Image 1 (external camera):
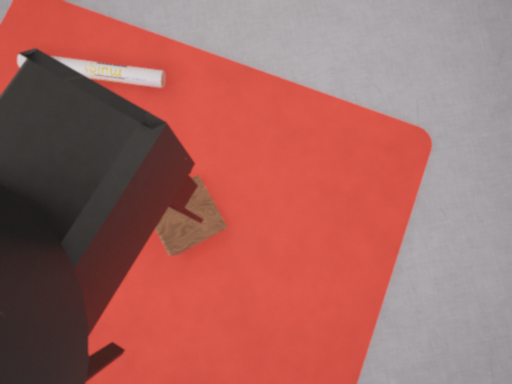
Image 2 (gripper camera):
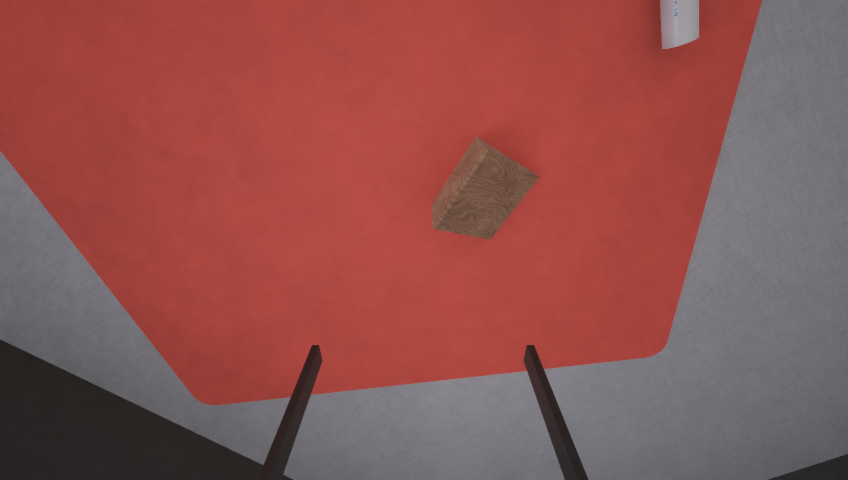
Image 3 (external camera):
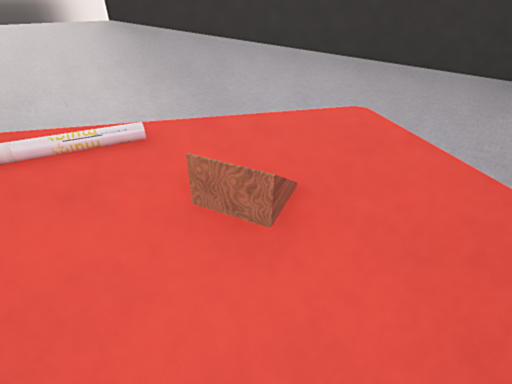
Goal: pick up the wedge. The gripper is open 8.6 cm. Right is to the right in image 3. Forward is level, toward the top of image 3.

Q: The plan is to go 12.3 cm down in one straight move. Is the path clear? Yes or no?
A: No
